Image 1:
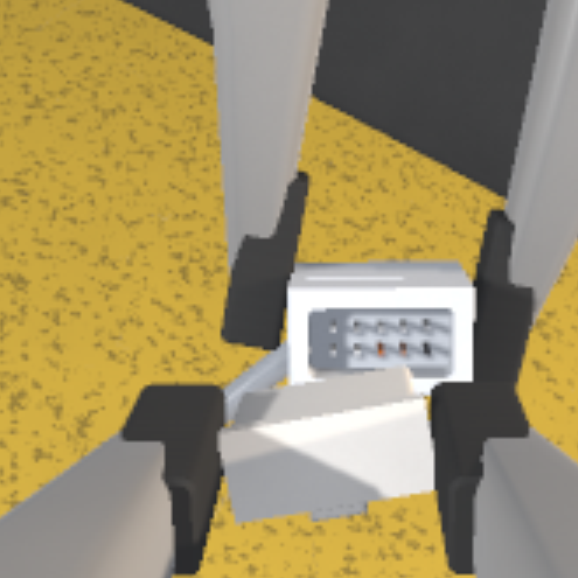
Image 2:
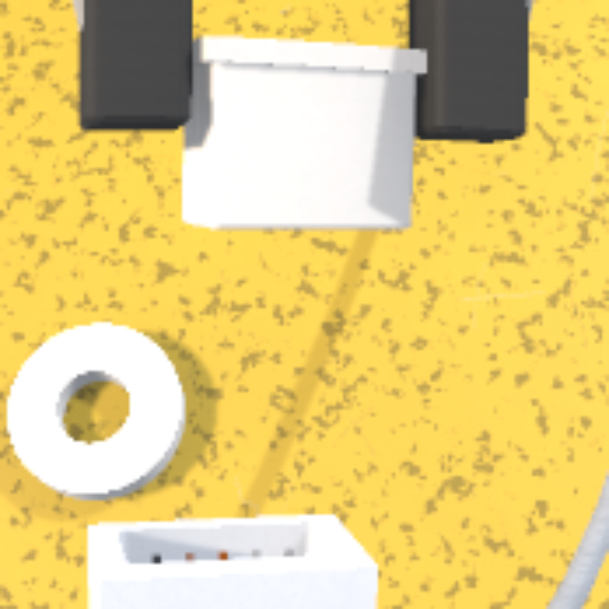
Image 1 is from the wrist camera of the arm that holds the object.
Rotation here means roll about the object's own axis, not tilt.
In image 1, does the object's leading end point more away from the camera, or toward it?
away
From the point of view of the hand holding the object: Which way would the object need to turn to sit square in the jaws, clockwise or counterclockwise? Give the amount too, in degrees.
clockwise, 10°
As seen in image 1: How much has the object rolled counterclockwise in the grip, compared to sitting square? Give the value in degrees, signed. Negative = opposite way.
10
